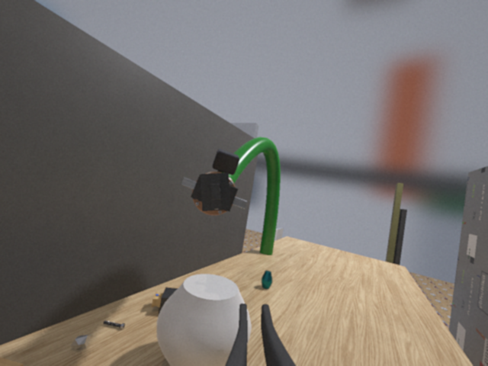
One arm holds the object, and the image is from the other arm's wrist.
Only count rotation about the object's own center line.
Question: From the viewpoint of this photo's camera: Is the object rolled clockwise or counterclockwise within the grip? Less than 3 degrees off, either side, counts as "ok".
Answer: counterclockwise
